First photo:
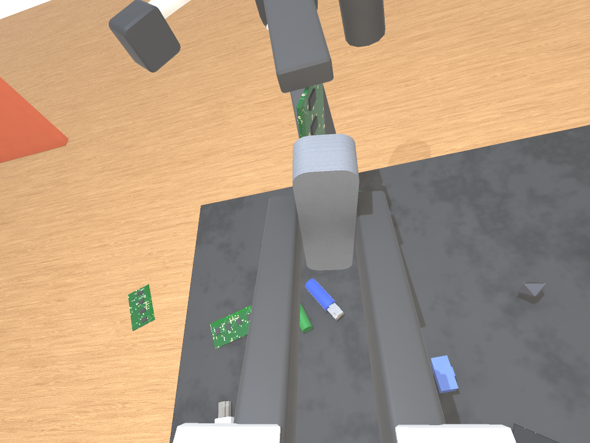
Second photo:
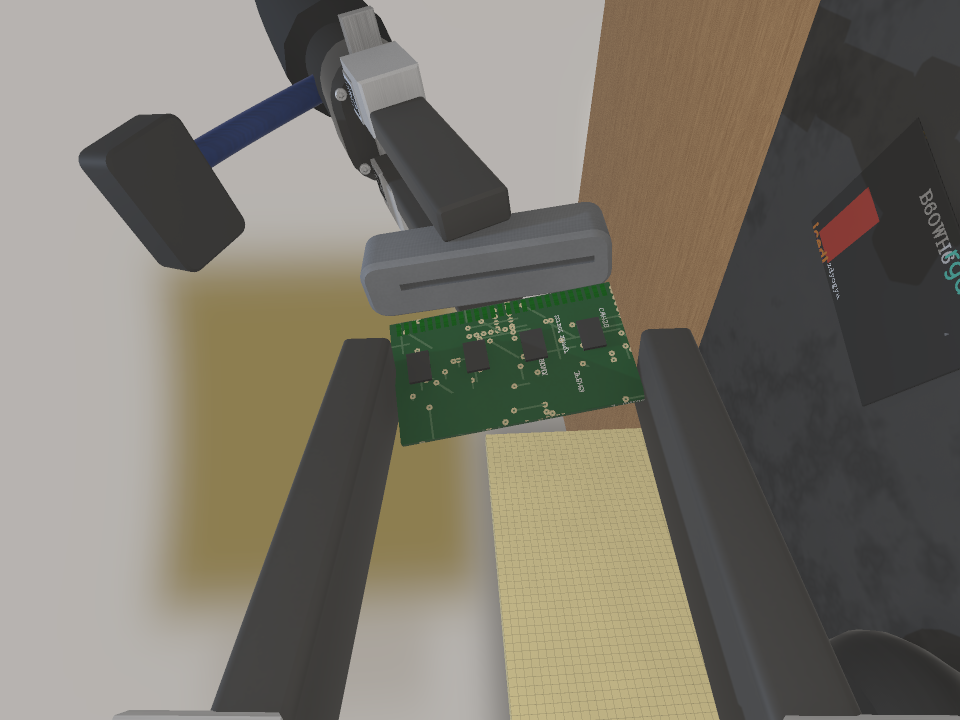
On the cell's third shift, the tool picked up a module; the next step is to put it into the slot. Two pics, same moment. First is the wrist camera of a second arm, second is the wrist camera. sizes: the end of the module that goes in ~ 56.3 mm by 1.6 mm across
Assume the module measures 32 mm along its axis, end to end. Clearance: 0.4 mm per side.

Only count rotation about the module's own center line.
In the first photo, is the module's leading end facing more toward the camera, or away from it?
toward

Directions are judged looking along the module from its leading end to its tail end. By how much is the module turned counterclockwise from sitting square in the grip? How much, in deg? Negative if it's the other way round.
-3

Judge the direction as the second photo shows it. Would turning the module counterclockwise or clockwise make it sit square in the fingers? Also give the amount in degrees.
3° clockwise

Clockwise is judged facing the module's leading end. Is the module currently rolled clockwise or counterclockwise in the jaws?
clockwise

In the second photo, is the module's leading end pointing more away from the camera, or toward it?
away
